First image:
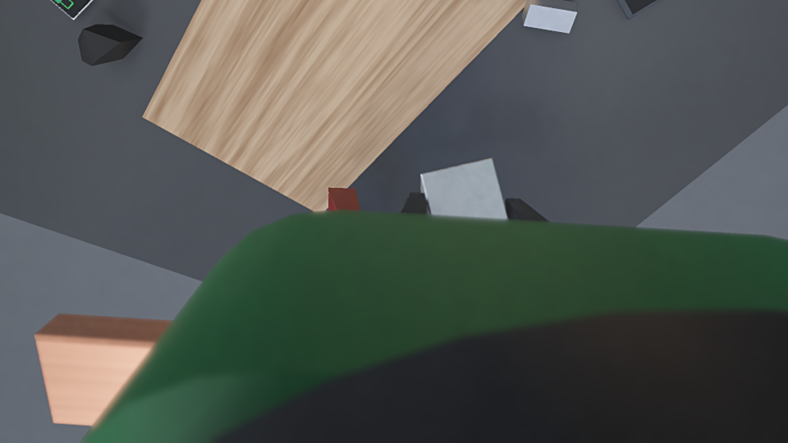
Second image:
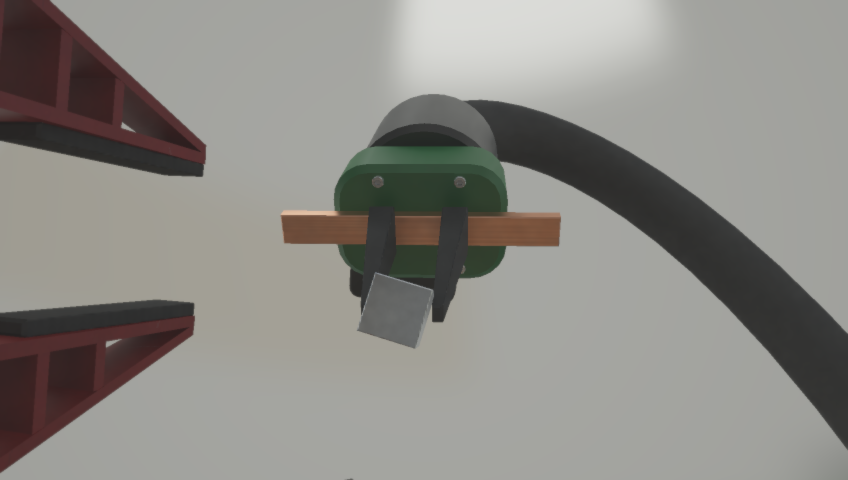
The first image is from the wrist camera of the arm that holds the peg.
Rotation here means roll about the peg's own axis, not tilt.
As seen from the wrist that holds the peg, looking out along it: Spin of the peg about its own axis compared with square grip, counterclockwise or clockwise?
counterclockwise
